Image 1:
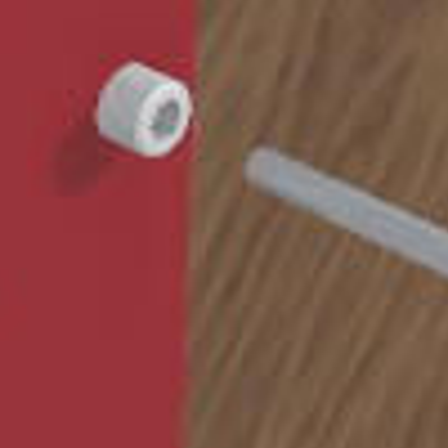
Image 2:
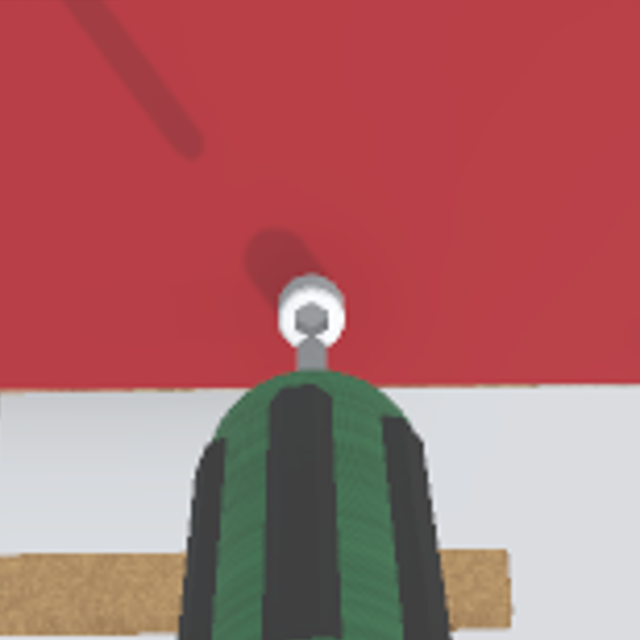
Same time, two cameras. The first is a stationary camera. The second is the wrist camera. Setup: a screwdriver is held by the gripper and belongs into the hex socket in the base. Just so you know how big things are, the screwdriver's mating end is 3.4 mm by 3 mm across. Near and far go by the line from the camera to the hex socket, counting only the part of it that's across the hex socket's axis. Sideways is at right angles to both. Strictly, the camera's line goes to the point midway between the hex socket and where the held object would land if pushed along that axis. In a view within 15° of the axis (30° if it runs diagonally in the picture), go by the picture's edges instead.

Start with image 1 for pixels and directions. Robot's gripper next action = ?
It's lined up and straight, so guide it straight in.
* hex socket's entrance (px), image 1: x=165, y=121
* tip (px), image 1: x=255, y=163
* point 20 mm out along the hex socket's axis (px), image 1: x=335, y=201
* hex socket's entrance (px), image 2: x=311, y=320
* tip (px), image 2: x=311, y=350
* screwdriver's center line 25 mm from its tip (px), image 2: x=313, y=432
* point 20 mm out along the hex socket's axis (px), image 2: x=312, y=378
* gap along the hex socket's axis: 11 mm
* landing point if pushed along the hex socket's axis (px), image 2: x=311, y=320
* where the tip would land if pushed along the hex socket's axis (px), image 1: x=165, y=121
